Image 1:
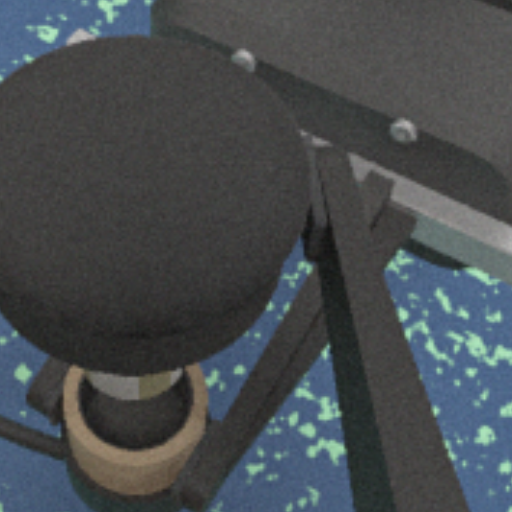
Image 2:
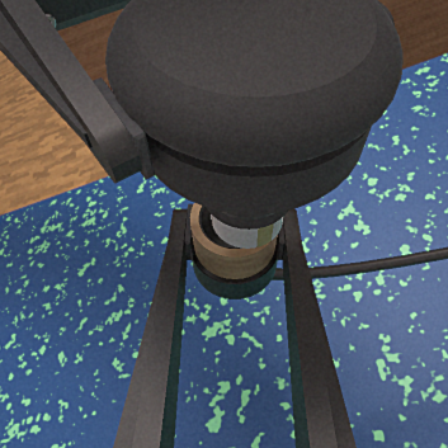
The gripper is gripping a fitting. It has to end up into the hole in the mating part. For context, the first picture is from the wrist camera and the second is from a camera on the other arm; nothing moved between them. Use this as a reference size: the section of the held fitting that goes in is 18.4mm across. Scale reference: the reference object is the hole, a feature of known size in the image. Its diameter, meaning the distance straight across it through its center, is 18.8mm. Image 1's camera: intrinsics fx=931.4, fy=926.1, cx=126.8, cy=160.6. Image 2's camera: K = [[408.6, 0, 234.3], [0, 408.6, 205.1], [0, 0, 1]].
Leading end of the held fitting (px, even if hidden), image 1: [132, 351]
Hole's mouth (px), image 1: [135, 394]
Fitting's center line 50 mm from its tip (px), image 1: [131, 171]
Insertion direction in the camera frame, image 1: [0.02, 0.62, 0.78]
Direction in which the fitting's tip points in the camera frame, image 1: [0.01, 0.62, 0.78]
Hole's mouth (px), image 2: [234, 216]
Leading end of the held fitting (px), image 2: [247, 218]
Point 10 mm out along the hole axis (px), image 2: [234, 195]
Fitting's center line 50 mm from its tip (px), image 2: [252, 50]
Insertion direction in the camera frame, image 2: [0.00, 0.56, 0.83]
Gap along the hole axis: 6 mm
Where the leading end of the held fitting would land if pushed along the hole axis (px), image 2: [246, 229]
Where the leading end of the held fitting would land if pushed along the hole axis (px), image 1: [133, 366]

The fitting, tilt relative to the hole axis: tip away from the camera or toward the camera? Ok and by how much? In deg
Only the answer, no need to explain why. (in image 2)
0°

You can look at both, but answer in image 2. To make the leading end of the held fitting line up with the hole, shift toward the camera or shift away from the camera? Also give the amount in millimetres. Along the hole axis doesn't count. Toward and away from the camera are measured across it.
Away, 4 mm

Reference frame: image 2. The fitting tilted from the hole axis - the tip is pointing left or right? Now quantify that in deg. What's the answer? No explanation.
0°
